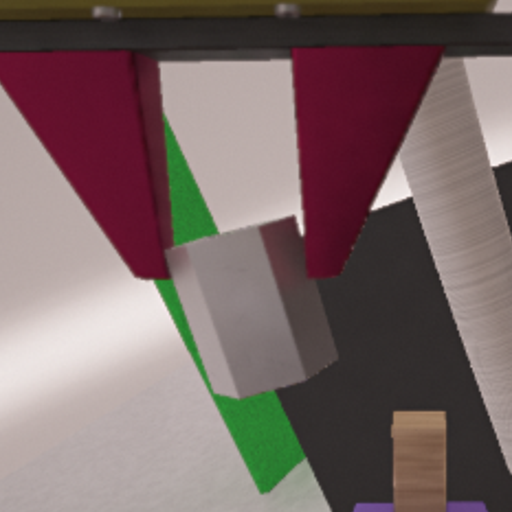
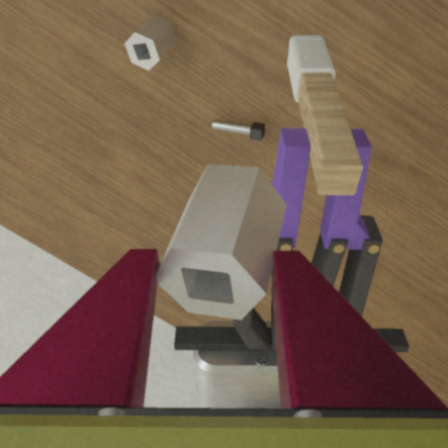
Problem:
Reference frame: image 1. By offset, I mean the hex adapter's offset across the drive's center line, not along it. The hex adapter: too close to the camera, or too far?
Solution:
Too far
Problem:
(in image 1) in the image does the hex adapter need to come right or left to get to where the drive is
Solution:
right
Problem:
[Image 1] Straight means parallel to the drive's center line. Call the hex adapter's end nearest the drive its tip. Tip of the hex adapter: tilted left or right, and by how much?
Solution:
Right by 14°
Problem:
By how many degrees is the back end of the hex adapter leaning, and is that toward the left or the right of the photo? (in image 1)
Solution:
14°, toward the left.
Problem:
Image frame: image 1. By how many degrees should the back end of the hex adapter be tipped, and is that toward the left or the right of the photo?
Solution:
14°, toward the right.
